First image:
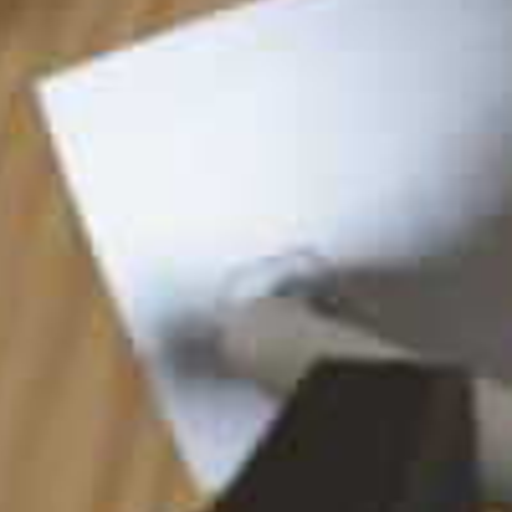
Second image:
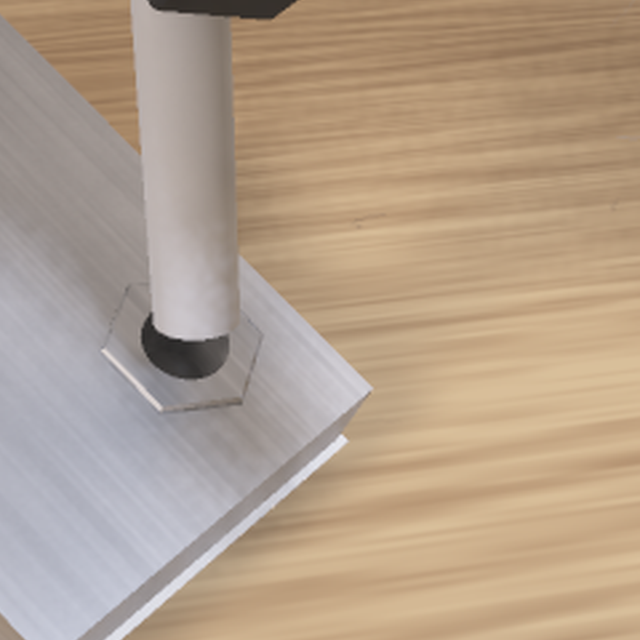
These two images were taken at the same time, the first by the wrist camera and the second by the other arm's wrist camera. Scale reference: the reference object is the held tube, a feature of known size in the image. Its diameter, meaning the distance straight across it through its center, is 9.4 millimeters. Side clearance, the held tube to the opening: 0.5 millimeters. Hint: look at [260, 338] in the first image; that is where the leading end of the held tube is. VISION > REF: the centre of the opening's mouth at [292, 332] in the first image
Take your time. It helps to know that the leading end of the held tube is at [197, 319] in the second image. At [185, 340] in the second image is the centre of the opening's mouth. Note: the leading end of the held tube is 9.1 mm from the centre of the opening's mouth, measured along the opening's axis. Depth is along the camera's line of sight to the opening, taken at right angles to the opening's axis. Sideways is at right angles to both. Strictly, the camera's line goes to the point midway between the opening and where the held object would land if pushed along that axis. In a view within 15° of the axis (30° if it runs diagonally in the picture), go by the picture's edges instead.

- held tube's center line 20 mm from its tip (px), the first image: [356, 385]
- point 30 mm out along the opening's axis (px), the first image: [252, 416]
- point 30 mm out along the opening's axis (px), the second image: [249, 186]
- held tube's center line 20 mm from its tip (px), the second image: [188, 144]
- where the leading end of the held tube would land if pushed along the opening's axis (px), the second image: [180, 360]
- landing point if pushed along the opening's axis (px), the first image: [272, 318]

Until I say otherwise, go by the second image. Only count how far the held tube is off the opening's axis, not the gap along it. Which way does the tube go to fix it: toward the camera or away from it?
Away from the camera, 3 mm.

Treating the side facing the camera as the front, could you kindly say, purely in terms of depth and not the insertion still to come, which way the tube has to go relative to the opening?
Toward the back

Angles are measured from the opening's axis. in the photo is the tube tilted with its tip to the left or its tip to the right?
right

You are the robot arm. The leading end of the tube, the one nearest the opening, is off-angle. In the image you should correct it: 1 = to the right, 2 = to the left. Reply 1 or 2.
2

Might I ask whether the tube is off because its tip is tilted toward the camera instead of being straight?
Yes

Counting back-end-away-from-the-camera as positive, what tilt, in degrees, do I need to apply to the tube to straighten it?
-27 degrees

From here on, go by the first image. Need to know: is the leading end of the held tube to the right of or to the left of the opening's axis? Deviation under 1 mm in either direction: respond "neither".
left

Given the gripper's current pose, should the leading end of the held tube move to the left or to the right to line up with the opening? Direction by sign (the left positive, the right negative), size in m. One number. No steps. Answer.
-0.003
